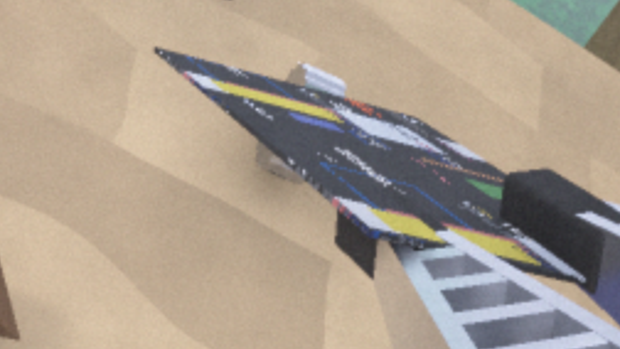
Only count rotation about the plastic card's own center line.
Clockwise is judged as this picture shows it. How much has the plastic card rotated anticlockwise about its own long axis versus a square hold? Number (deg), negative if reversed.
-17.4
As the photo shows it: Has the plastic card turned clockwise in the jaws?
yes
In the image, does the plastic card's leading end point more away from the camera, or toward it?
away
